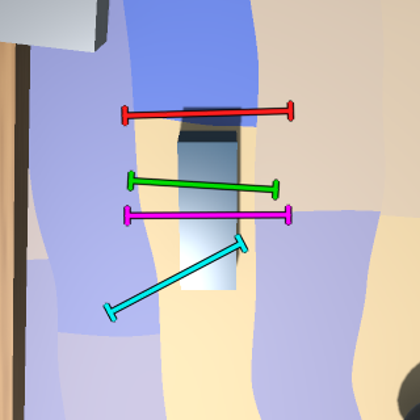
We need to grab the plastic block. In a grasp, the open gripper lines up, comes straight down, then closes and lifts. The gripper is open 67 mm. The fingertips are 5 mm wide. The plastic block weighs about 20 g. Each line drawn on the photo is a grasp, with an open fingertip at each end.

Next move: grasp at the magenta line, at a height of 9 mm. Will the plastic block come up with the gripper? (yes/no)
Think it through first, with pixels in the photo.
Open fingertips: (127, 215) and (288, 214)
Way in: clear.
The fingers overlap it by 5 mm from their tips.
Width at the pads: 23 mm
Once gripped, the pads press on it head-on.
Weight: about 20 g
Center of mass: (208, 211), 1 mm horizontally from the middle of where it's gripped
The pads can hold that.
Answer: yes
